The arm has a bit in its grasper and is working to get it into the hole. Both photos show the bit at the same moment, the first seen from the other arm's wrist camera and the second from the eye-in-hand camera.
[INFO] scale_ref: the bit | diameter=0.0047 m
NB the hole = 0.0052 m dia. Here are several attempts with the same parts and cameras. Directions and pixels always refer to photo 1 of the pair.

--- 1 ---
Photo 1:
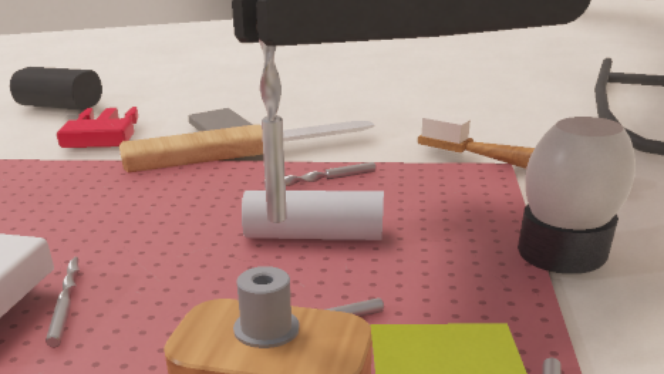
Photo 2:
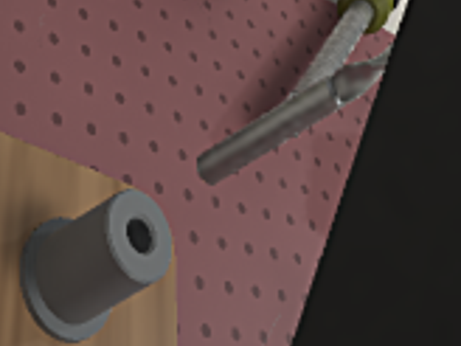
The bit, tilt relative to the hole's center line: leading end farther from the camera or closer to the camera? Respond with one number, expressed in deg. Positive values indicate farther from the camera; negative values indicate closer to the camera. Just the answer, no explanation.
0
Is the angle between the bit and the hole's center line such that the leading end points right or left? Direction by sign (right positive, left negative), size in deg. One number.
0
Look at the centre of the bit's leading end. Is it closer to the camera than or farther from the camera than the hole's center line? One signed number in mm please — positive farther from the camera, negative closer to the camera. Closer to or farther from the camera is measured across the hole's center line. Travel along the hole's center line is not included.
-1.7
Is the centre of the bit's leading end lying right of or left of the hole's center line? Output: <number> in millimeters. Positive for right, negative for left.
+4.3
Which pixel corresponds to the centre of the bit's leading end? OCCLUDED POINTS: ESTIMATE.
(277, 219)
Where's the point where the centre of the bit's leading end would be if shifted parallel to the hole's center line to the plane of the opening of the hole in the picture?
(280, 280)

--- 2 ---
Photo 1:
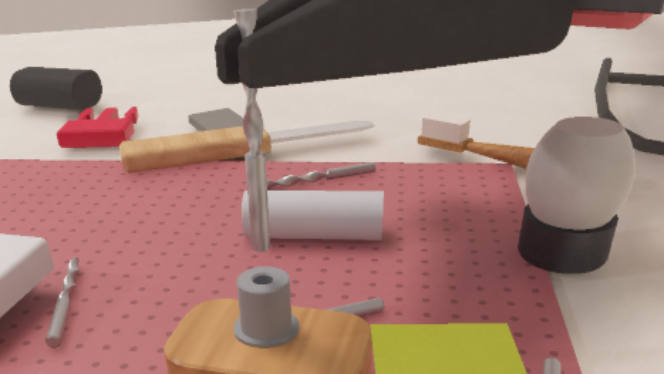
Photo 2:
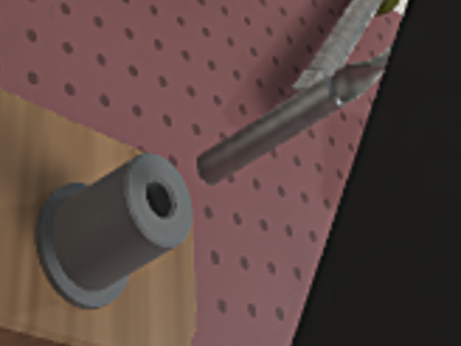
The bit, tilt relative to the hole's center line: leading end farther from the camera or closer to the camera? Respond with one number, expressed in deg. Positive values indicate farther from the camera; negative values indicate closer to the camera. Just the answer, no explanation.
0
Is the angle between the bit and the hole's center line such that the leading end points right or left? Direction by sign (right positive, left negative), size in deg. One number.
0
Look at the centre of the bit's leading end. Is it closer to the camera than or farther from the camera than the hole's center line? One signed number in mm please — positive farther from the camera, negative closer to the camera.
0.0
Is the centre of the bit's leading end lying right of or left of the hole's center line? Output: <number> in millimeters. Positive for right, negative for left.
0.0
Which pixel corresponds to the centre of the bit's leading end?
(261, 248)
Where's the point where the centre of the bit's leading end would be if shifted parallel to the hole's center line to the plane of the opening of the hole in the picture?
(263, 278)

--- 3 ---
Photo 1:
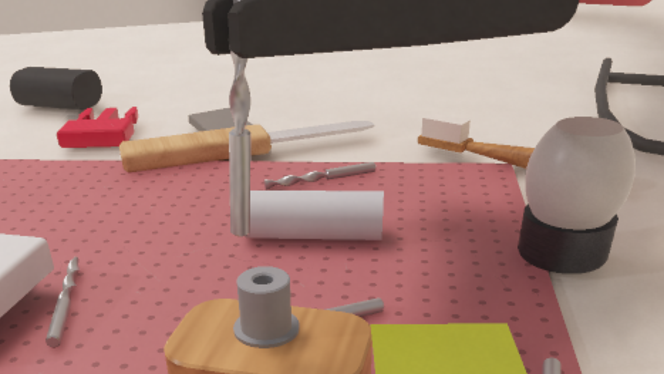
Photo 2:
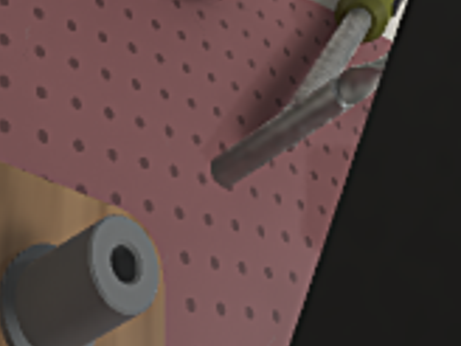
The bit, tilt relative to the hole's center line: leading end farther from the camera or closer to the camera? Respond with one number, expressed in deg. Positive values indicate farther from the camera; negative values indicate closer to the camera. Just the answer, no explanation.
+1
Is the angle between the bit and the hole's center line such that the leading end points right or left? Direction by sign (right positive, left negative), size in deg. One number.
-4
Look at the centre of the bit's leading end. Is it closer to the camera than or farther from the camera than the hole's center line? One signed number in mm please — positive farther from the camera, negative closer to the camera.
-5.2
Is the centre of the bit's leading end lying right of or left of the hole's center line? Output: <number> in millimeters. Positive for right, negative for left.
-4.8
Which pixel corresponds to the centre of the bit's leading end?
(240, 233)
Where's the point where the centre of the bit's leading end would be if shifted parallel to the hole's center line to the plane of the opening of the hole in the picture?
(245, 290)

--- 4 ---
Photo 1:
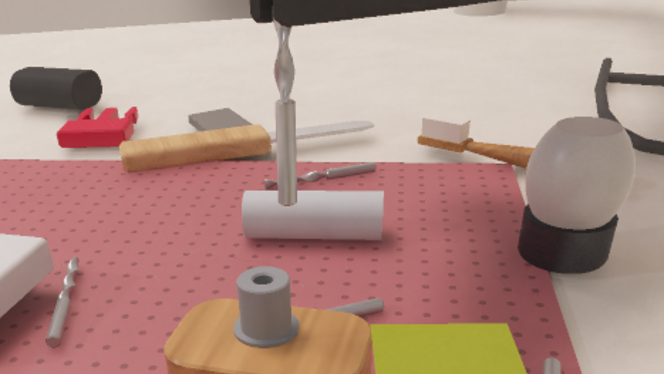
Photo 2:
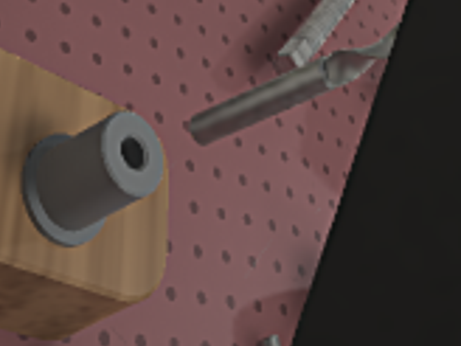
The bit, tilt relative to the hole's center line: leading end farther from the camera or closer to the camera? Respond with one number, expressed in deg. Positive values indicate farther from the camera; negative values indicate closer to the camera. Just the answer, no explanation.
-4
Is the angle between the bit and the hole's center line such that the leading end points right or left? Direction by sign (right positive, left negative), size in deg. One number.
-1
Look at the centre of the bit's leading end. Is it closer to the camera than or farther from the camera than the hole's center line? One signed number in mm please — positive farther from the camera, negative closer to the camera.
+4.4
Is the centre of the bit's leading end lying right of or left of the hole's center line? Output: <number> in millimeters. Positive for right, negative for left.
+7.1
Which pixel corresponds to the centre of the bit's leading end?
(287, 203)
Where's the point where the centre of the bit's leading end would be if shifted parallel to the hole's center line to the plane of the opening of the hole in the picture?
(290, 268)

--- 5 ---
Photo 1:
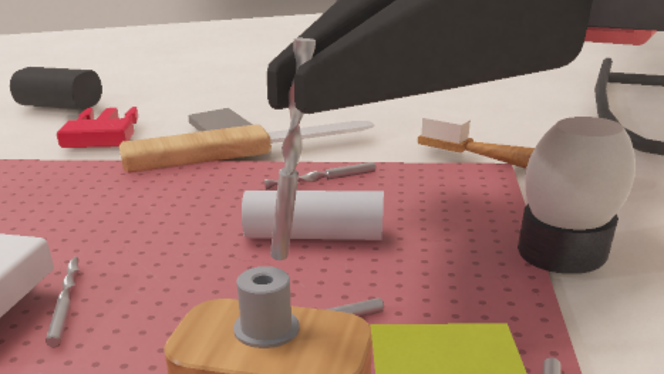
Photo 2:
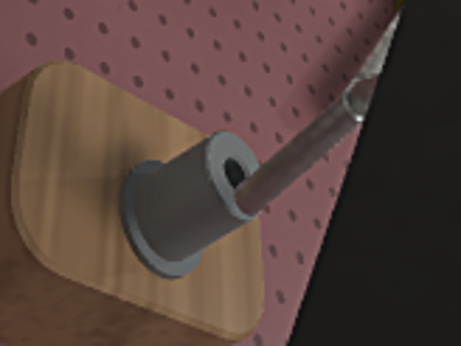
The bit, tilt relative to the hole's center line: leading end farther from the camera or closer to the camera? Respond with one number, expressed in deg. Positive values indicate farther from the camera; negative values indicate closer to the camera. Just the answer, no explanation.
+6
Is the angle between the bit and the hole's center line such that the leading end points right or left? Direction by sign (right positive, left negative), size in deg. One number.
-8
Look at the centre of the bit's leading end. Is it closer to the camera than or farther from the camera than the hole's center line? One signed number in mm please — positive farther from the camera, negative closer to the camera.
+5.8
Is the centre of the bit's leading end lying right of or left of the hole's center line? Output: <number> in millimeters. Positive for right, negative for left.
+4.4
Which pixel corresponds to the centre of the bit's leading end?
(279, 256)
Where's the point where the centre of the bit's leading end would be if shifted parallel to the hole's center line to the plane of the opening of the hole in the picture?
(279, 266)
